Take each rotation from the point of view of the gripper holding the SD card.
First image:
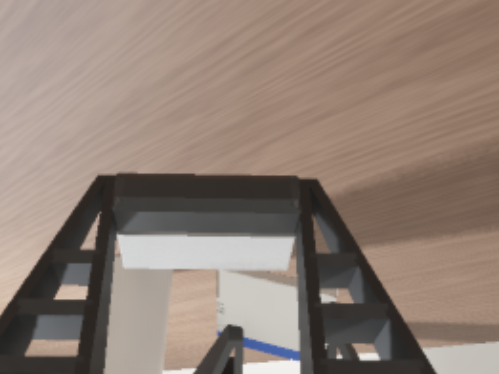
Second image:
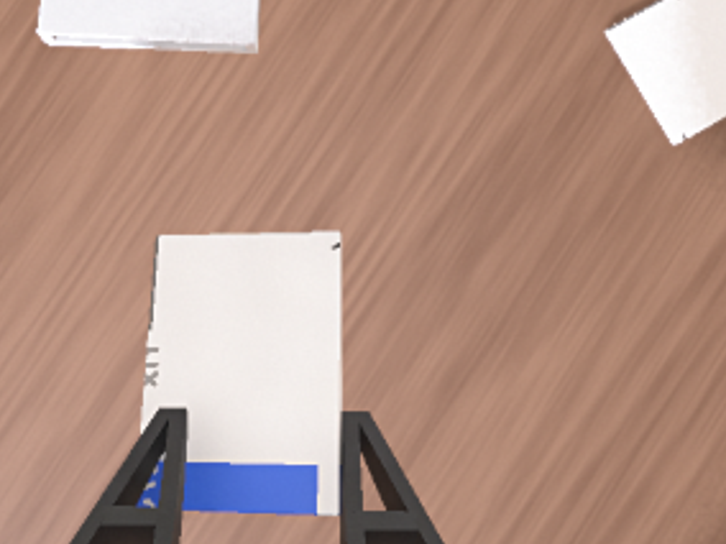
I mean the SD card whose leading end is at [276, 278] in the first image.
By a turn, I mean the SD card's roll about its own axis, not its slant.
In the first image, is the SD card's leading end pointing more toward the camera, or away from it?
toward
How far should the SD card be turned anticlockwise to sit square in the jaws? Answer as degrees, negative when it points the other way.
-13.6
